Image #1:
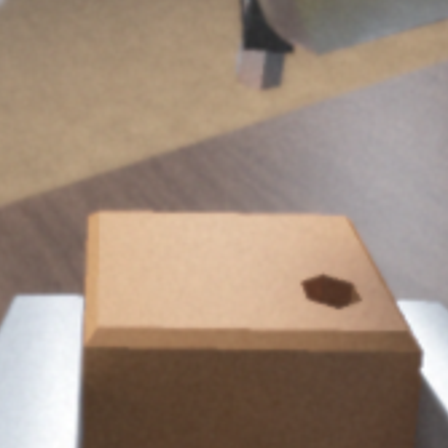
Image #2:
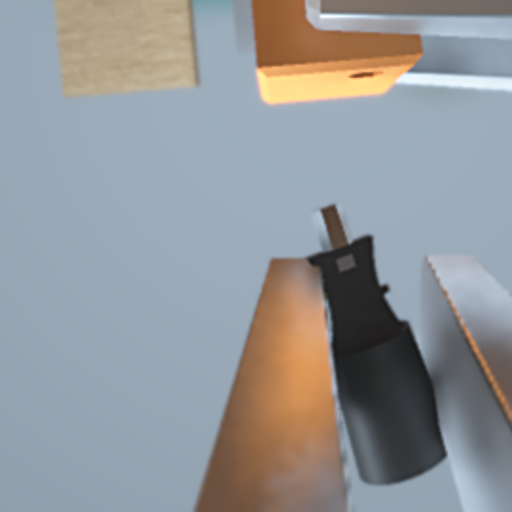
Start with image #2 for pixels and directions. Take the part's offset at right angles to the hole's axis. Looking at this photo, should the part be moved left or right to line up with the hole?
It should be moved right.

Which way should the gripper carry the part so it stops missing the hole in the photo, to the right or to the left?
It should carry it to the right.

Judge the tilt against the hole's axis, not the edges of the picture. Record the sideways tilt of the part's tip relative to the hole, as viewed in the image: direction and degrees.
Left, 13°

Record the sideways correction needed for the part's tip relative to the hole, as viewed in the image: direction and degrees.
Right, 13°

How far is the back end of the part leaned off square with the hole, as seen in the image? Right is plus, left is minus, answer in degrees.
13°

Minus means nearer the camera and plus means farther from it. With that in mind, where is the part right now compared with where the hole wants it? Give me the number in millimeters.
+5.4 mm

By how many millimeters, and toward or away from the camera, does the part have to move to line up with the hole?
5.4 mm toward the camera.
